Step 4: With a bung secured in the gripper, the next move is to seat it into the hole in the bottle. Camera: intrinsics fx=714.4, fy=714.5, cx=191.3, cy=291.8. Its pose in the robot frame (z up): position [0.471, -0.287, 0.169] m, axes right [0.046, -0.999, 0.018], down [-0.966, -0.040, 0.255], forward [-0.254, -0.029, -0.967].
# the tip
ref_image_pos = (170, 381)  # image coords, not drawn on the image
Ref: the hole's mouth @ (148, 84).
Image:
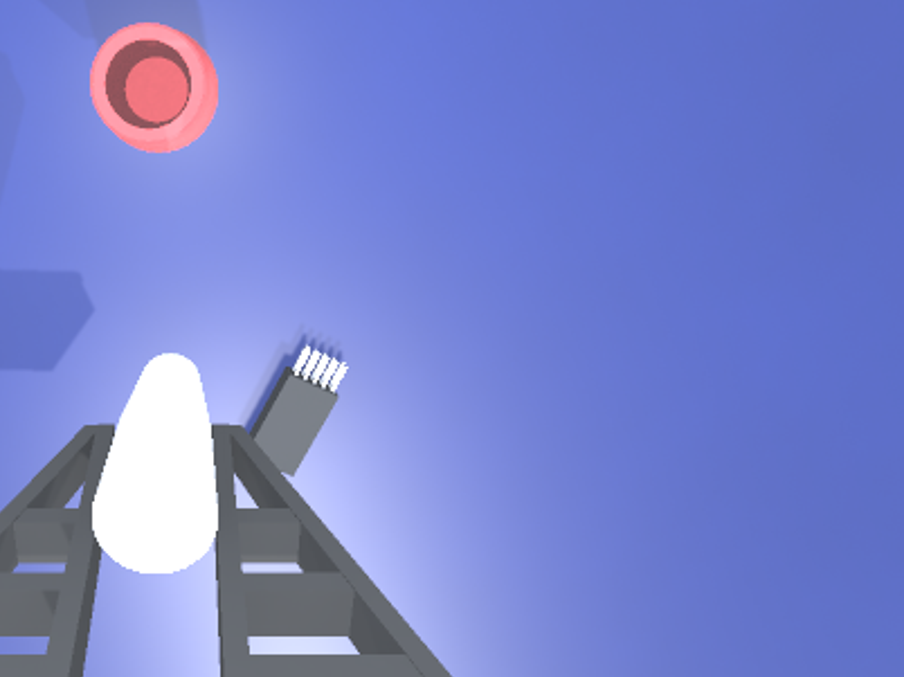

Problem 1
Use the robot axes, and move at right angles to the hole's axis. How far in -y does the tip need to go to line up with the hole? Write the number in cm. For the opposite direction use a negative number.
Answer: -0.46
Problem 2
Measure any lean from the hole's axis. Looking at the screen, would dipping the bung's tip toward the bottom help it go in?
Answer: No
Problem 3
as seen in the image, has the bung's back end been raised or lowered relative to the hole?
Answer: it's been raised.
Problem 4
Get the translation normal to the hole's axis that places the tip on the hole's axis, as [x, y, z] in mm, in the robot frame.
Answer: [41.1, 4.6, 0.0]
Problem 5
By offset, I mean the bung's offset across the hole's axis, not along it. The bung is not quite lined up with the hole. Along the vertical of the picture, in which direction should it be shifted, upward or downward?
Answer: Upward
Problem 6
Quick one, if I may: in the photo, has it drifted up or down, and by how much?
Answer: Down, 41.3 mm
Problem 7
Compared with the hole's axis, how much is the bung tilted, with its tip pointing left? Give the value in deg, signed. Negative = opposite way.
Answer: -1.6
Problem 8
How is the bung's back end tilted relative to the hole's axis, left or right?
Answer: left
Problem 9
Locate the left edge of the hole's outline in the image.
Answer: (105, 84)
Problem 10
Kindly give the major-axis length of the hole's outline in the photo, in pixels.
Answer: 90 px
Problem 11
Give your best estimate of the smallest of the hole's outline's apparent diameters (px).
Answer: 86 px
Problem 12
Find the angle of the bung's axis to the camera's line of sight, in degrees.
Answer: 20.1°
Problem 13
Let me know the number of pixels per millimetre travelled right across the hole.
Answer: 7.6
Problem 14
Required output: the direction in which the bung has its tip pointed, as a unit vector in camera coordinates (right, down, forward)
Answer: [0.01, -0.22, 0.97]
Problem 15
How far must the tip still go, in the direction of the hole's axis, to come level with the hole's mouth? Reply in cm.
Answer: Hard to tell when looking along the axis: about 0.00 to 0.70 cm. A side view would help.
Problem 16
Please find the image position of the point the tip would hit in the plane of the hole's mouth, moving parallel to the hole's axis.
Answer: (170, 376)
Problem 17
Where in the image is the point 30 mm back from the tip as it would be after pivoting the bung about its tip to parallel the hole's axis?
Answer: (167, 489)
